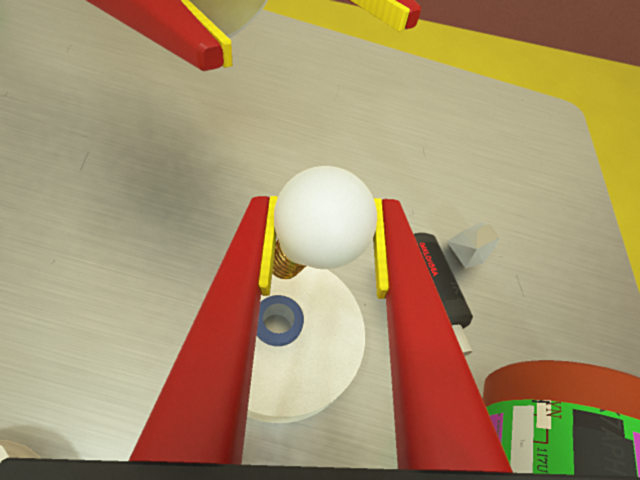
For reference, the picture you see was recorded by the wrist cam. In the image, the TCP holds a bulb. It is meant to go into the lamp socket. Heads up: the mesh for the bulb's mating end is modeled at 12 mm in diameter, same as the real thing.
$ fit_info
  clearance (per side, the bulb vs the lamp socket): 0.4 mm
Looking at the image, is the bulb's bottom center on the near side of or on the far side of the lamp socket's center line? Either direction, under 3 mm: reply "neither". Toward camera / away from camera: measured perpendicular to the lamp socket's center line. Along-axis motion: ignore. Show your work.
Bottom at (282, 263), lamp socket at (278, 318)
Gap along the axis ≈ 45.3 mm
Pushed straight in, it lands at (271, 318)
Its miss has a component of 1.6 px to the near side
Scale that way ≈ 2.31 px/mm
Offset = 1.6 / 2.31 = 0.7 mm
=> neither
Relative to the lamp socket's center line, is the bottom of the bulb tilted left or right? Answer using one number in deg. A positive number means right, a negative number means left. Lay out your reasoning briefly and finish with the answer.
Bottom at (282, 263)
30 mm back along its center line: (330, 213)
If it were straight, that would be at (293, 202)
The difference has a component of 37.8 px right
At about 3.99 px/mm, that's 37.8 / 3.99 = 9.5 mm
Its top leans asin(9.5 / 30) = 18° that way, so its bottom points left
=> -18
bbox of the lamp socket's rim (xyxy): [262, 303, 294, 333]
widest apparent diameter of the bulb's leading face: 37 px
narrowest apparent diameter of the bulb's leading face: 30 px
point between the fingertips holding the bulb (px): (325, 202)
